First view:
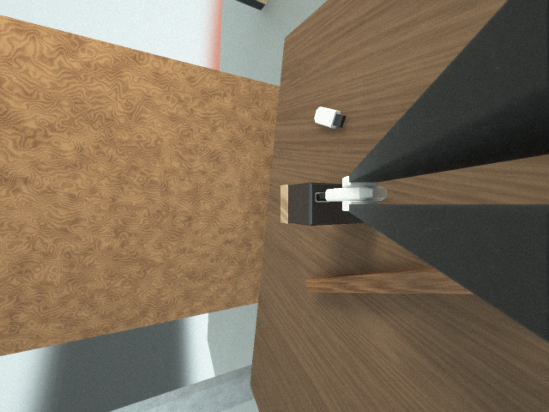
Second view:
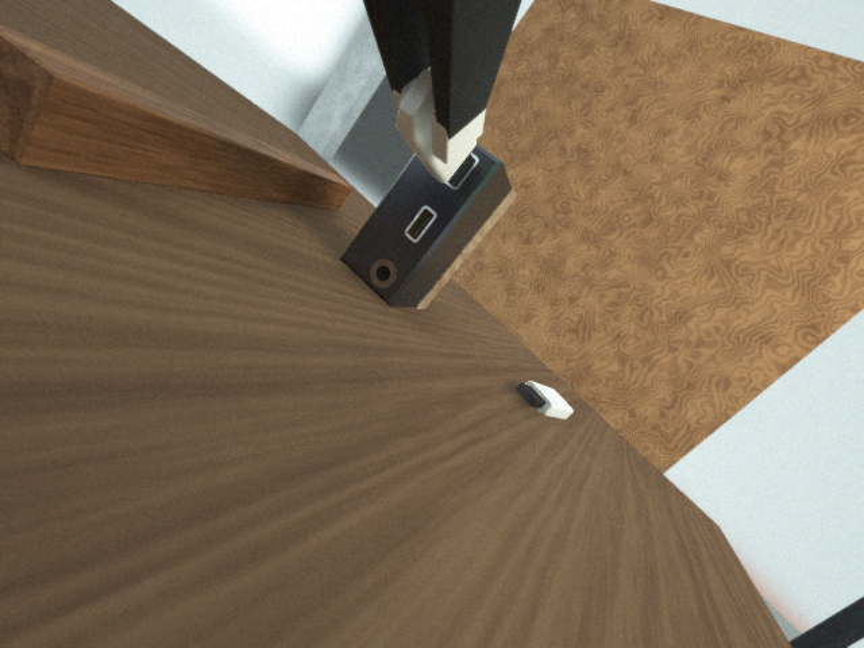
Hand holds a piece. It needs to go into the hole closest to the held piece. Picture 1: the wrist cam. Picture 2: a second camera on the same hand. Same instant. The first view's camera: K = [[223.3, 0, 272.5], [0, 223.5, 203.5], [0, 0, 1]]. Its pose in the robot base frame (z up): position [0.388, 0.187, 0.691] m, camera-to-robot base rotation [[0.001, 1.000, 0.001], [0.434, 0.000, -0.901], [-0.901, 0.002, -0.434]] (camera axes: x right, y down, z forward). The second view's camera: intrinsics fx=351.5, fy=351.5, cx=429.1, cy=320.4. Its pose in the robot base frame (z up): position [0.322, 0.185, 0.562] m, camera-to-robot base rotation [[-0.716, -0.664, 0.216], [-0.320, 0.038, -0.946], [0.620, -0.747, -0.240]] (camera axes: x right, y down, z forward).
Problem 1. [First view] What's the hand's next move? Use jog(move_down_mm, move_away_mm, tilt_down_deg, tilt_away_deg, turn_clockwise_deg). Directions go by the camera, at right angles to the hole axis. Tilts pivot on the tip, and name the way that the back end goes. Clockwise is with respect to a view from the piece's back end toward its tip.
jog(0.9, -0.8, 0, 2, 0)
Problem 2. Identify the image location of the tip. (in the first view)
[325, 196]
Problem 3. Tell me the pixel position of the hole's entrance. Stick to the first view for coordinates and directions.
[322, 197]
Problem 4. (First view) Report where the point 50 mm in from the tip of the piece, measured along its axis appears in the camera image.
[379, 192]
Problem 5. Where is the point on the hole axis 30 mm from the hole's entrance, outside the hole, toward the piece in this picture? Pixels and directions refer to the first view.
[351, 196]
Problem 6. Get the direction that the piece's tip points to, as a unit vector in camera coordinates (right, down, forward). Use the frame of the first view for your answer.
[-0.40, 0.00, 0.92]
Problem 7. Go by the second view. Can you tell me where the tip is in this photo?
[460, 171]
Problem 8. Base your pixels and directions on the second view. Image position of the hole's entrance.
[460, 170]
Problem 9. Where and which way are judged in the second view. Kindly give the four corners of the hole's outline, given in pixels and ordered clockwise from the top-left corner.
[466, 152], [476, 160], [455, 187], [445, 180]
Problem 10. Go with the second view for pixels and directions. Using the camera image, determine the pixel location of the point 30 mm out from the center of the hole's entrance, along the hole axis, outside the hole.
[438, 135]
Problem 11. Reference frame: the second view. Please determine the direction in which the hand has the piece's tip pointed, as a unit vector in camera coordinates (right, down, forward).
[0.29, -0.01, 0.96]
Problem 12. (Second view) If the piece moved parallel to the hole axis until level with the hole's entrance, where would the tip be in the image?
[461, 173]
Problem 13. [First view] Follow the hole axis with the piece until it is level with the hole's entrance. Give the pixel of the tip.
[323, 196]
